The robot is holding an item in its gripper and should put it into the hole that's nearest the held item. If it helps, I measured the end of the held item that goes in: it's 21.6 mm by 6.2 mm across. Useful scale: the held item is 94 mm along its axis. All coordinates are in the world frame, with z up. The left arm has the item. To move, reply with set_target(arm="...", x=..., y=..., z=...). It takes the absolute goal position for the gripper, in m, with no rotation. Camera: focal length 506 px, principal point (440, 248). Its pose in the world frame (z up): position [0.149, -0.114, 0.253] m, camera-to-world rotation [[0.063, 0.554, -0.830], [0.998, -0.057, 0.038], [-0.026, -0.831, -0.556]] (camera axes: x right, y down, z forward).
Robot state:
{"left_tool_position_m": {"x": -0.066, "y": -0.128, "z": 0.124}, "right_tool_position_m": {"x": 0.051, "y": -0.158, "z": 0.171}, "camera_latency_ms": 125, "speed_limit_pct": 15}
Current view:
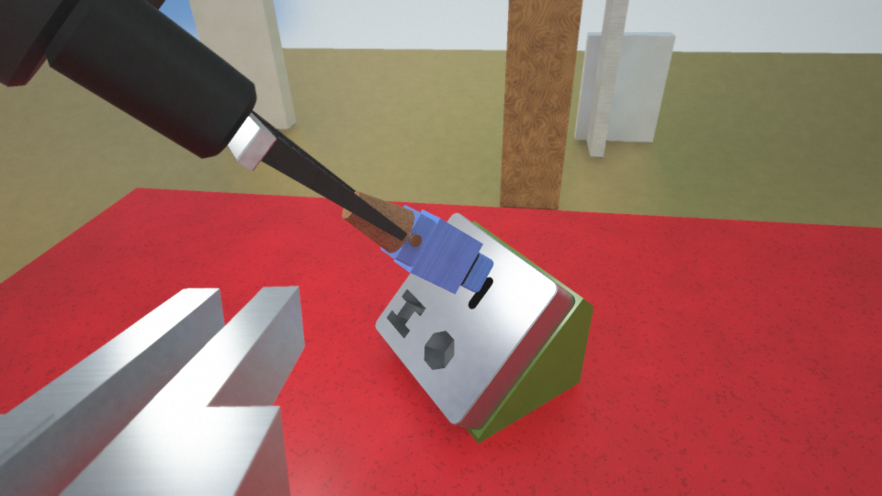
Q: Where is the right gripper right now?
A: {"x": 0.051, "y": -0.158, "z": 0.171}
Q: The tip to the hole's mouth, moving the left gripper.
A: set_target(arm="left", x=-0.063, y=-0.130, z=0.114)
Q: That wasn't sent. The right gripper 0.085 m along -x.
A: set_target(arm="right", x=-0.034, y=-0.158, z=0.171)
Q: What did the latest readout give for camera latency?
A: 125 ms
